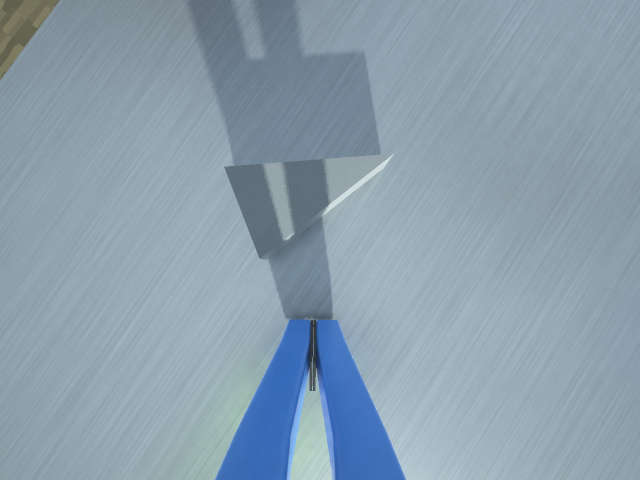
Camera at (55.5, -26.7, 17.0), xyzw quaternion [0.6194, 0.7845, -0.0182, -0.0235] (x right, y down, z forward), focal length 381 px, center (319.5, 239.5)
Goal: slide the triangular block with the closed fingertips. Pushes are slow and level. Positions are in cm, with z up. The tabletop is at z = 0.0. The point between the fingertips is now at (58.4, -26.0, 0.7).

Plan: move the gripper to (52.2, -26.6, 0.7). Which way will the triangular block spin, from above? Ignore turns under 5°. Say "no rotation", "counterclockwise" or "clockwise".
counterclockwise

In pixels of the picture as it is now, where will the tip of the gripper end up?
(332, 189)

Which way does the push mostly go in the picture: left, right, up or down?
up

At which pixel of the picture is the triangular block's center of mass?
(294, 197)
